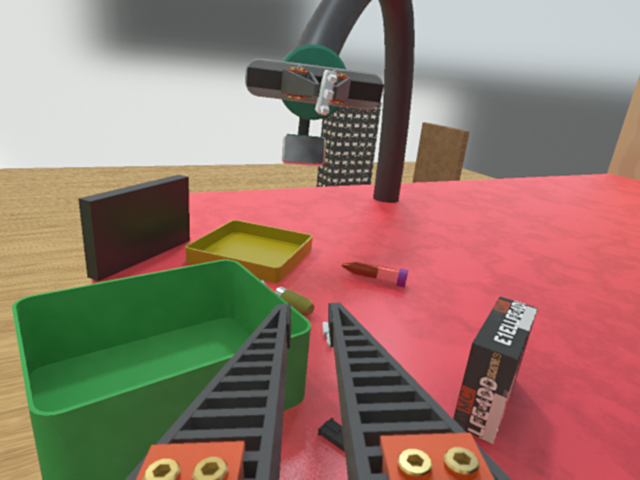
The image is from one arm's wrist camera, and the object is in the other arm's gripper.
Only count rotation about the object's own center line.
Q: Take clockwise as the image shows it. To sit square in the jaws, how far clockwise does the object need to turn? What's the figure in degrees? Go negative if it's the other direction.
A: -7
